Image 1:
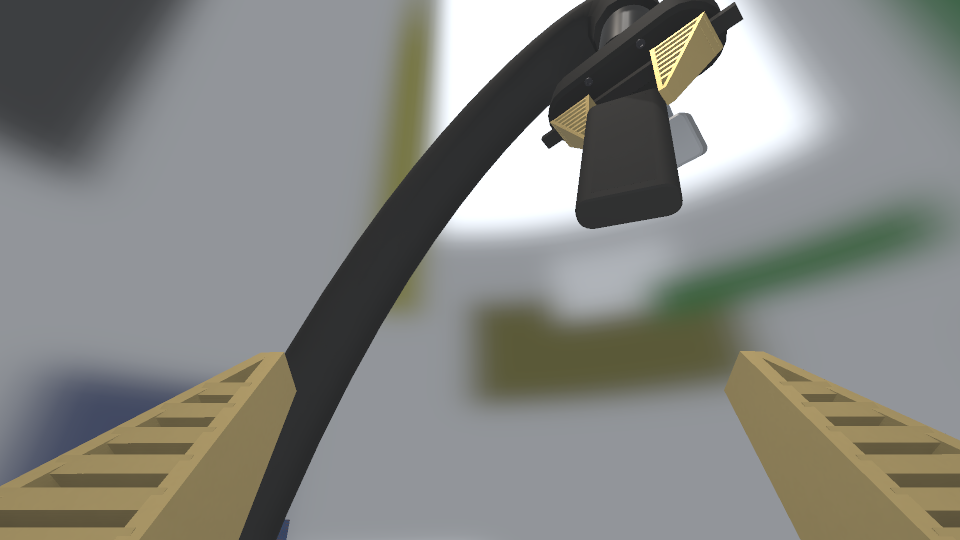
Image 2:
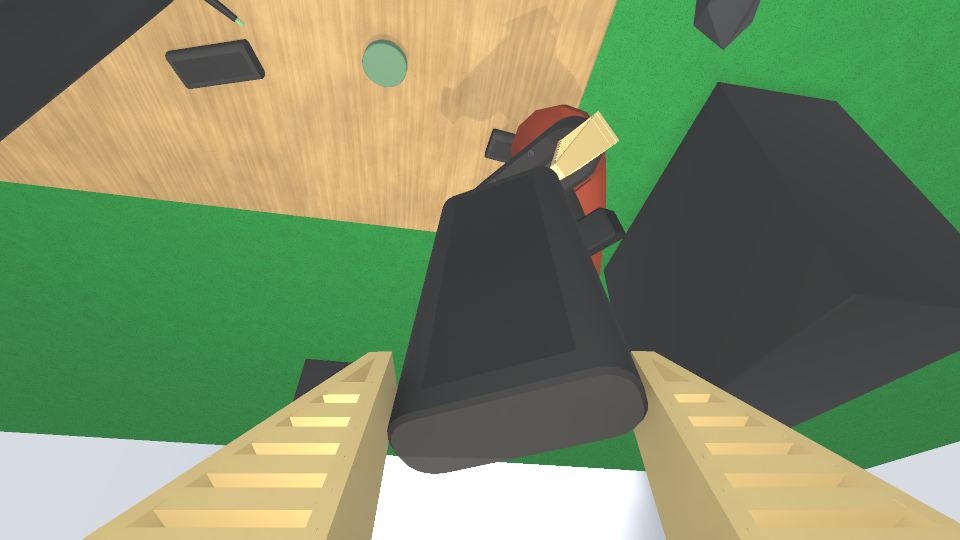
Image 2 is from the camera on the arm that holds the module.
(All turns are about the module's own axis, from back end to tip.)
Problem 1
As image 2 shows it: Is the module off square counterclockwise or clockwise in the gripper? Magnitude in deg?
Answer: 20.2° counterclockwise

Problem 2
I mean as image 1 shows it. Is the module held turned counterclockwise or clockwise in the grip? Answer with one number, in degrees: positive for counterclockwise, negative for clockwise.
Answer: -20.2

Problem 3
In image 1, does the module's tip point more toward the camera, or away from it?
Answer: toward
